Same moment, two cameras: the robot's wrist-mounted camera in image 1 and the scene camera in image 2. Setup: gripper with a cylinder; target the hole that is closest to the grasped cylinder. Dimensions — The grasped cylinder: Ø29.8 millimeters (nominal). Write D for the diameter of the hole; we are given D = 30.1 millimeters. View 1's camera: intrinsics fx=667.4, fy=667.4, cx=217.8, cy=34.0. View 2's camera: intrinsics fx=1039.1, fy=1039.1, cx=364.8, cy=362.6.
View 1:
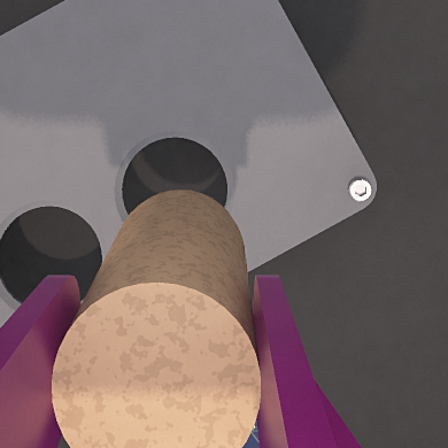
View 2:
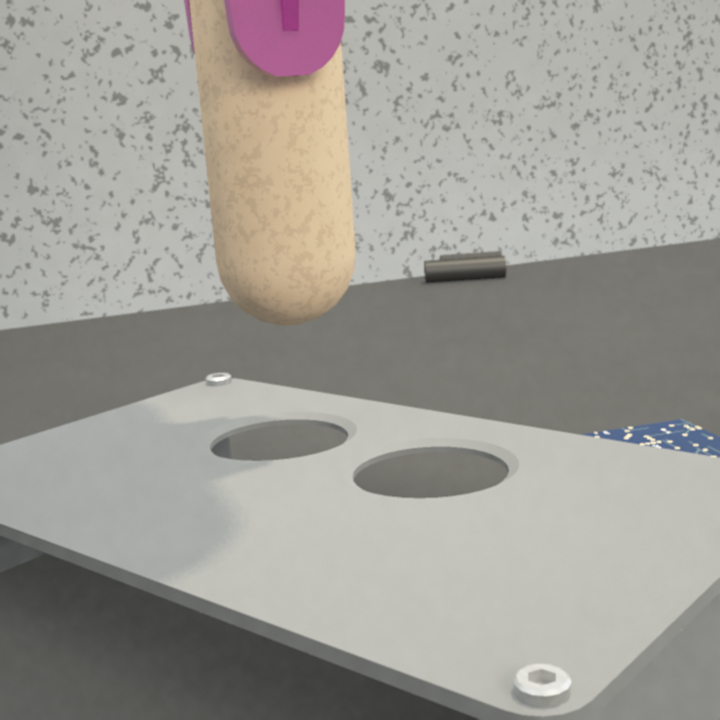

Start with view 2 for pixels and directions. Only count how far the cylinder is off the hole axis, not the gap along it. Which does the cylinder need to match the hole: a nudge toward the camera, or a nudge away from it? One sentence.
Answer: It needs a nudge toward the camera.
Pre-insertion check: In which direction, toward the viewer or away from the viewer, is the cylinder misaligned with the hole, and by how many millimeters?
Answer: Away from the viewer, 5.1 mm
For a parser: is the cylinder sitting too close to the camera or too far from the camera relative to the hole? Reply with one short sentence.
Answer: It is too far from the camera.
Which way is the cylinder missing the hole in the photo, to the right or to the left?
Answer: It's missing it to the right.
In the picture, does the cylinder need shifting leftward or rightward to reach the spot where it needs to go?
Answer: It needs shifting leftward.
